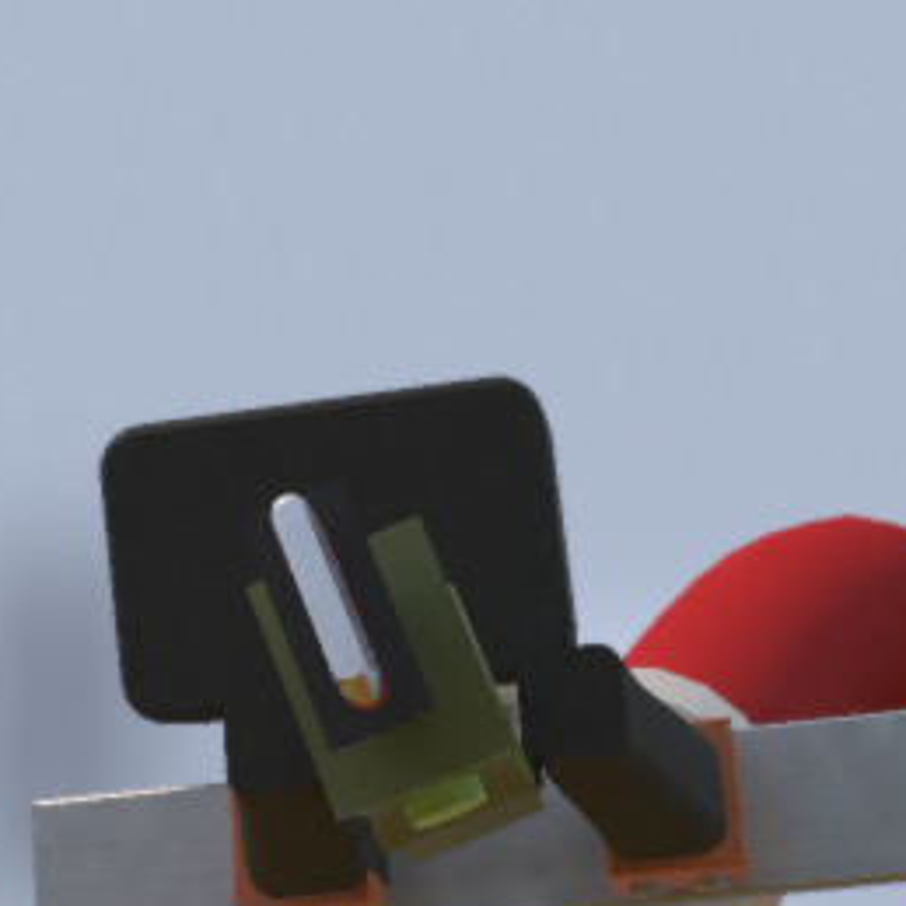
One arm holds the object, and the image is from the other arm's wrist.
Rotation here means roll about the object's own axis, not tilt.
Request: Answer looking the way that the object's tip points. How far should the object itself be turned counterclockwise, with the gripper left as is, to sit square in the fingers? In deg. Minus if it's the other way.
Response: 17
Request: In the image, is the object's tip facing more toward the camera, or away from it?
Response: Toward
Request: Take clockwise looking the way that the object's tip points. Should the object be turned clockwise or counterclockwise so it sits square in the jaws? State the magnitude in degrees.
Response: Counterclockwise, 17 degrees
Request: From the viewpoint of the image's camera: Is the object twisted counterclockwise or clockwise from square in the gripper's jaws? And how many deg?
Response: Counterclockwise, 17 degrees
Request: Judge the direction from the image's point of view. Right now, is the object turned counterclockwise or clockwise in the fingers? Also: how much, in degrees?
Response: Counterclockwise, 17 degrees
